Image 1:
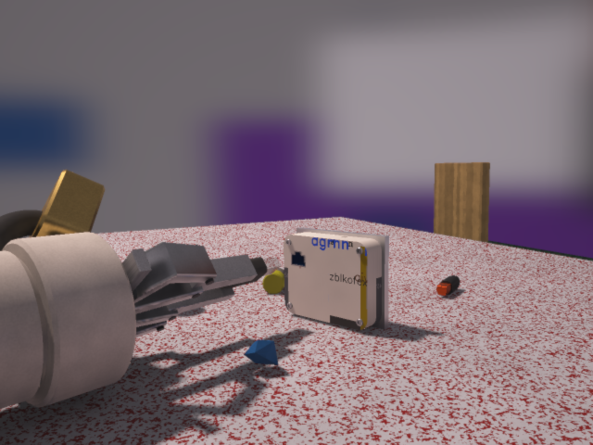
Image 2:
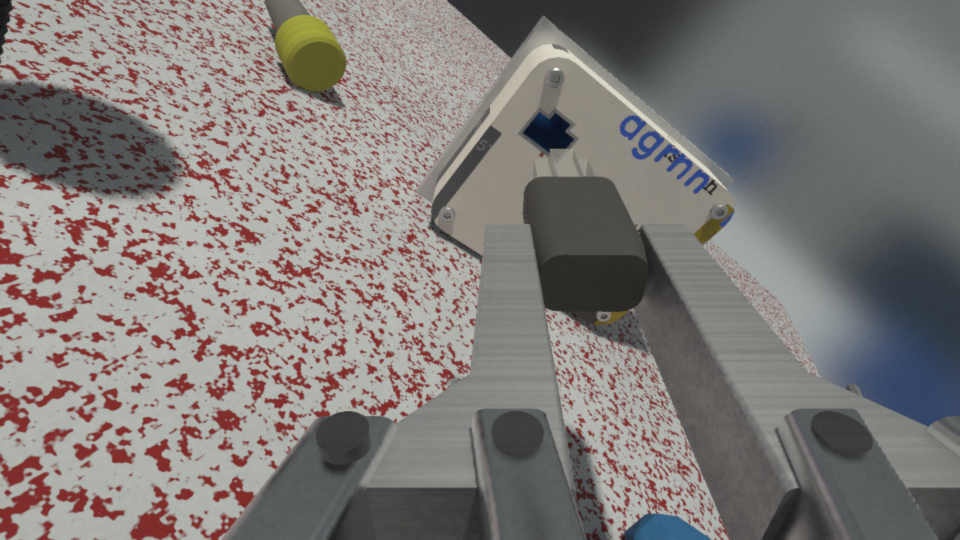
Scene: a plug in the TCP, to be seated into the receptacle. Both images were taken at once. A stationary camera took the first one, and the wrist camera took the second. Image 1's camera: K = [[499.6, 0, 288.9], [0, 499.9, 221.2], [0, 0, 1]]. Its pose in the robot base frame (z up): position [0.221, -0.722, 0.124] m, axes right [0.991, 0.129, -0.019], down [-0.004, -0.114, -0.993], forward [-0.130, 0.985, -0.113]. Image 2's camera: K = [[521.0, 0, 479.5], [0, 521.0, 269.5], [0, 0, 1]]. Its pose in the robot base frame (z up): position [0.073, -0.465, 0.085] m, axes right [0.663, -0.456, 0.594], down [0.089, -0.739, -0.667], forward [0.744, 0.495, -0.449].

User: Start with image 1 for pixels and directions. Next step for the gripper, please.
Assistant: Turn the plug 36° clockwise, as seen from its rear end. Then slide it straight in.
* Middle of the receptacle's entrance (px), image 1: [298, 260]
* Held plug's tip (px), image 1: [274, 265]
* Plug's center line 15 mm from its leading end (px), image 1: [258, 269]
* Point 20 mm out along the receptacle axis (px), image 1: [278, 264]
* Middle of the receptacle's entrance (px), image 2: [548, 136]
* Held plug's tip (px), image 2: [559, 172]
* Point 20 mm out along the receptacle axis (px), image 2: [557, 165]
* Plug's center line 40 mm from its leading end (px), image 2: [589, 273]
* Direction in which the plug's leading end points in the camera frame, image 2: [0.01, -0.55, 0.83]
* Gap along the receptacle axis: 23.8 mm
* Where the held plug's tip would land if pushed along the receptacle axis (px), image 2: [548, 136]
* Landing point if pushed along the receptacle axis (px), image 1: [298, 260]
